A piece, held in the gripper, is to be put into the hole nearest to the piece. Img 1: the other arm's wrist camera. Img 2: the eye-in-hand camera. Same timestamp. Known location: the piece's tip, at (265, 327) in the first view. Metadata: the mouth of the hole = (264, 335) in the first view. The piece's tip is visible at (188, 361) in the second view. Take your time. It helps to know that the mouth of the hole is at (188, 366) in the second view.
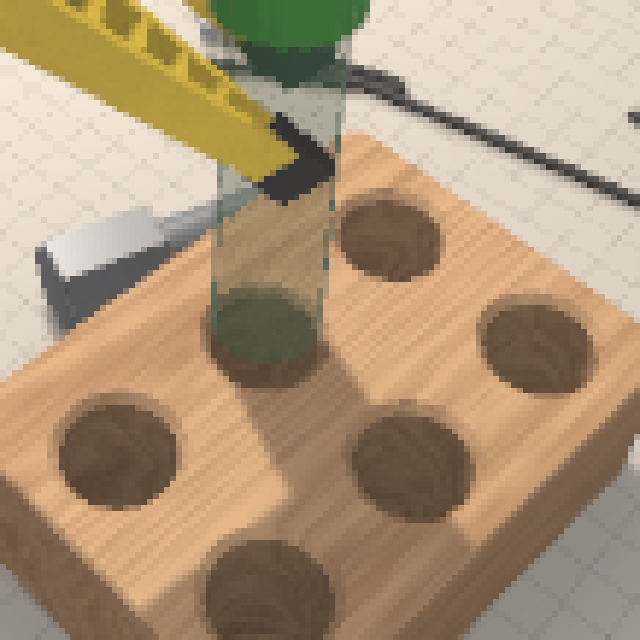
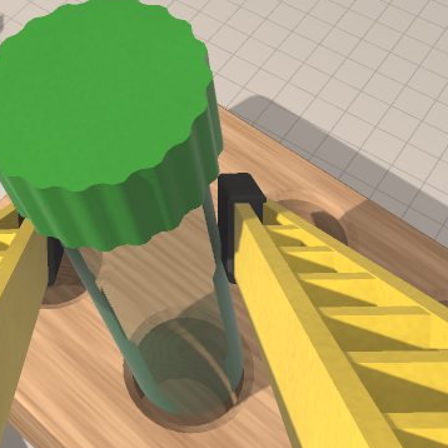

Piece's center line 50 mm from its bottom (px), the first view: (279, 137)
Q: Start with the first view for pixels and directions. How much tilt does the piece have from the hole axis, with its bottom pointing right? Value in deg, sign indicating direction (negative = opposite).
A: +1.0
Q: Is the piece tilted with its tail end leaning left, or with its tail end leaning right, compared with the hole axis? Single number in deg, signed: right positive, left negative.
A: -1.0
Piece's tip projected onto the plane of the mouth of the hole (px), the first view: (265, 335)
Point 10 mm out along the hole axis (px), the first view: (267, 306)
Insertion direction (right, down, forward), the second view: [0.04, 0.59, 0.81]
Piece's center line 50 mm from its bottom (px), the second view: (149, 254)
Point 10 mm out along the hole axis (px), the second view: (190, 348)
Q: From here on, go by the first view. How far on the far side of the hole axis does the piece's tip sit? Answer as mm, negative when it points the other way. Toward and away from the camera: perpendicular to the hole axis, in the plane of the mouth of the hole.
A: 0
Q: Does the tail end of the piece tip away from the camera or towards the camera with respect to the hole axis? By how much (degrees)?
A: Away, 9.6°
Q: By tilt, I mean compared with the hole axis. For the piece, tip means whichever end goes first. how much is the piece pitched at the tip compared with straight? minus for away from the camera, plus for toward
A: +9.6°
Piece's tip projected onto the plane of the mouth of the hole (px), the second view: (188, 365)
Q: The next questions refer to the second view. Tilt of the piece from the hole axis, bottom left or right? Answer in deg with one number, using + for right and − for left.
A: +9.4
